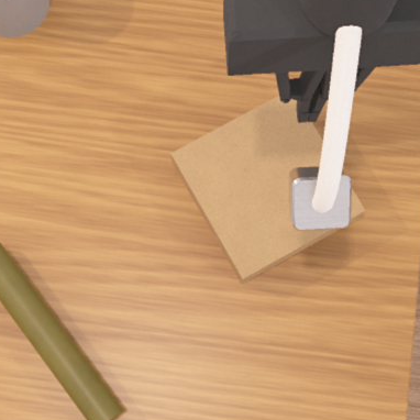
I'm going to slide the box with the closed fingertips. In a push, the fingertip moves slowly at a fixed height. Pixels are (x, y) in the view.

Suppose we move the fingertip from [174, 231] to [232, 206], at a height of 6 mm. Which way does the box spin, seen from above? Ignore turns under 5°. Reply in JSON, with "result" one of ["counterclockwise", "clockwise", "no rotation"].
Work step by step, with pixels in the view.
In the view, it goes mostly right.
The center of mass is at [266, 186].
The push's line passes through the center of mass.
Pushing right, through the center of mass, slides it with almost no turn.
Answer: {"result": "no rotation"}
